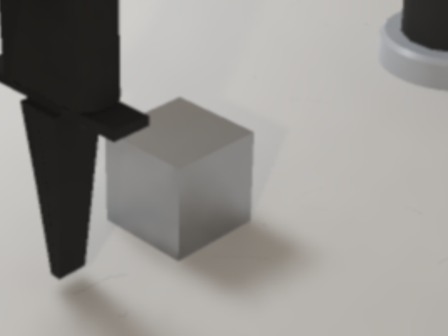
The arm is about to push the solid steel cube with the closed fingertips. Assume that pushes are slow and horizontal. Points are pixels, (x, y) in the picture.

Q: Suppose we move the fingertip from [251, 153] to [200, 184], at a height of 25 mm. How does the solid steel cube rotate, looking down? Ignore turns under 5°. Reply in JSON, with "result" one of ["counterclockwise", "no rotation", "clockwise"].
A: {"result": "clockwise"}
